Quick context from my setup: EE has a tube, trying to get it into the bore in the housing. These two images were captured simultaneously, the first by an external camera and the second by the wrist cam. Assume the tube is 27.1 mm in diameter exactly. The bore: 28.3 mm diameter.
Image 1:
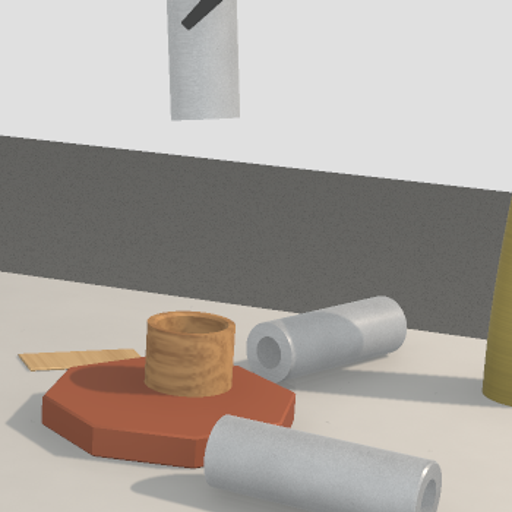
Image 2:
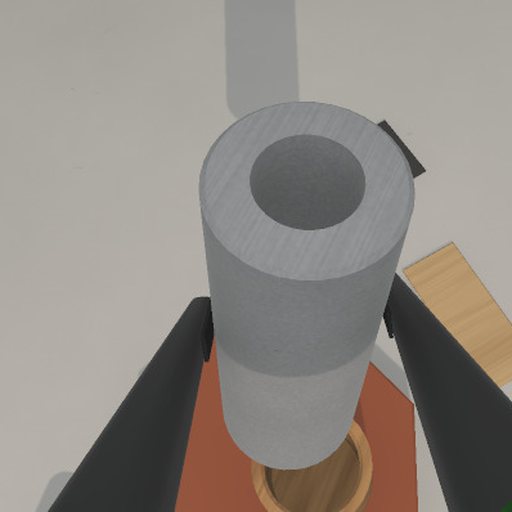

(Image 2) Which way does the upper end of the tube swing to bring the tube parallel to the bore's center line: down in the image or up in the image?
Down
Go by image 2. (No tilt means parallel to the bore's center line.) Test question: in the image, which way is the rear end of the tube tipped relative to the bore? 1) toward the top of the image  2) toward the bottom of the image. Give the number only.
1
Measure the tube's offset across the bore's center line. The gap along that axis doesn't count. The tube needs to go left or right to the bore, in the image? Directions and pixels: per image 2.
Left
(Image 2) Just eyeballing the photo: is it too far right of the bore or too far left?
It's too far right.
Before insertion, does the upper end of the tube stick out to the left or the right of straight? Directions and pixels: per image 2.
right
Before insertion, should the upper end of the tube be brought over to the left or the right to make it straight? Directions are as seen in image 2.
left
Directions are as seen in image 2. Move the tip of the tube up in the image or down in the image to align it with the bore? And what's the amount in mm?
0.8 mm up
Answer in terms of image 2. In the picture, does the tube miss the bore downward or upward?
It misses downward in the picture.
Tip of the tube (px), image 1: (205,118)
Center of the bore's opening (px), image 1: (191,322)
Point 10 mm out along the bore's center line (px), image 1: (192,299)
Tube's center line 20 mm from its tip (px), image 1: (203,66)
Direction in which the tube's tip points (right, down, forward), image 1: [0.04, 0.98, 0.18]
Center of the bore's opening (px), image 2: (311,464)
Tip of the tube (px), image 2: (288,401)
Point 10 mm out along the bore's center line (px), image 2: (309,458)
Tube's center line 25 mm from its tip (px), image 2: (292,353)
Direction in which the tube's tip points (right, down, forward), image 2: [-0.06, 0.58, 0.81]
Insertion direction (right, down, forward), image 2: [0.07, 0.49, 0.87]
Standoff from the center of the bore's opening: 82.6 mm
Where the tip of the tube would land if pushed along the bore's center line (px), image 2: (315,466)
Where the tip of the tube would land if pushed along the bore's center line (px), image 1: (193,322)
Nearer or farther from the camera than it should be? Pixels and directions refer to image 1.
farther
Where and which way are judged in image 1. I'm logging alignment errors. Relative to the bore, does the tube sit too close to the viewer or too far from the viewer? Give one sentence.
It sits too far from the viewer.
